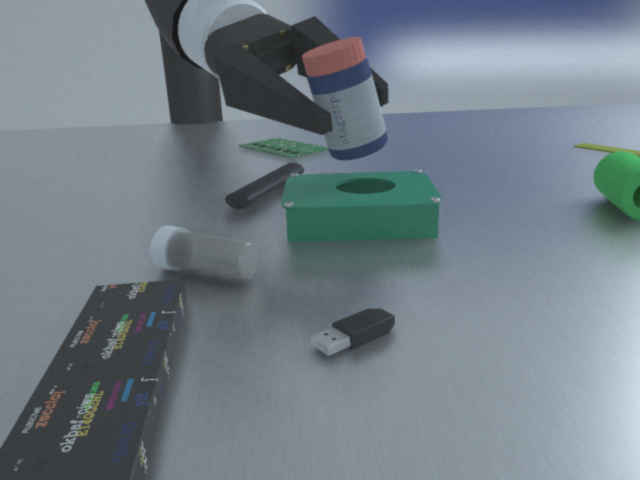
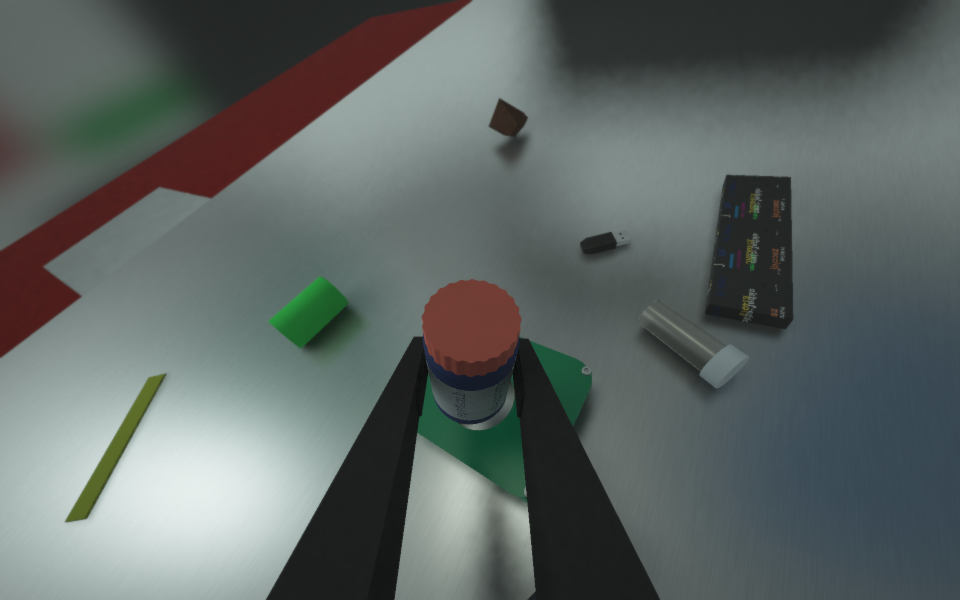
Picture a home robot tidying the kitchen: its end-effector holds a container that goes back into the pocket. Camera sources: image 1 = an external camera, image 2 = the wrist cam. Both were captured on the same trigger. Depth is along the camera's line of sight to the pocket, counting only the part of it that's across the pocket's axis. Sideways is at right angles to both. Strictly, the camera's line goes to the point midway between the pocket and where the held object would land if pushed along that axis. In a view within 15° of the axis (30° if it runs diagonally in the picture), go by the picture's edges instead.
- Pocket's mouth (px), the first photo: [365, 185]
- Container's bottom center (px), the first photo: [359, 148]
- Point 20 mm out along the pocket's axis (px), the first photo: [364, 157]
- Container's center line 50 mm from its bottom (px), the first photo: [339, 78]
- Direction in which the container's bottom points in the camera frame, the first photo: [0.29, 0.85, 0.43]
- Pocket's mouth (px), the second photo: [480, 395]
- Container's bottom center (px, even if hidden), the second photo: [470, 387]
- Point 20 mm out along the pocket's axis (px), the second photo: [472, 381]
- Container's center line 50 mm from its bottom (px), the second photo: [471, 342]
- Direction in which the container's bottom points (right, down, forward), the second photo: [-0.03, 0.59, 0.80]
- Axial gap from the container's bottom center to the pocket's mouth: 24.7 mm
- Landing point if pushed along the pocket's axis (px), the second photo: [481, 405]
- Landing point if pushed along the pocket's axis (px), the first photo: [359, 183]

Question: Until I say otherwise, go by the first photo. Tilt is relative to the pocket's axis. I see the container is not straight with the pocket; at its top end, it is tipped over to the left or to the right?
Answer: It is tipped to the left.

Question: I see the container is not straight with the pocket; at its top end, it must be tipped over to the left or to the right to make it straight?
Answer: It must be tipped to the right.

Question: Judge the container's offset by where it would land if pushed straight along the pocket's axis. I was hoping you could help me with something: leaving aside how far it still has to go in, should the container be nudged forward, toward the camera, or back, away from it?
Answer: forward

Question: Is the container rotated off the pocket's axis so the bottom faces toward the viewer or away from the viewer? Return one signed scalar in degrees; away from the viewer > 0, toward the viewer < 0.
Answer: 7

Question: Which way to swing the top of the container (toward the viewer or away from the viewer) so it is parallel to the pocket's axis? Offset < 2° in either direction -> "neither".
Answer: Away

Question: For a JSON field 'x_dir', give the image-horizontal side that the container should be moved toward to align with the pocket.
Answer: right

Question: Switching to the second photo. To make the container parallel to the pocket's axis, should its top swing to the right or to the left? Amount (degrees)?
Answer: Left, 12°
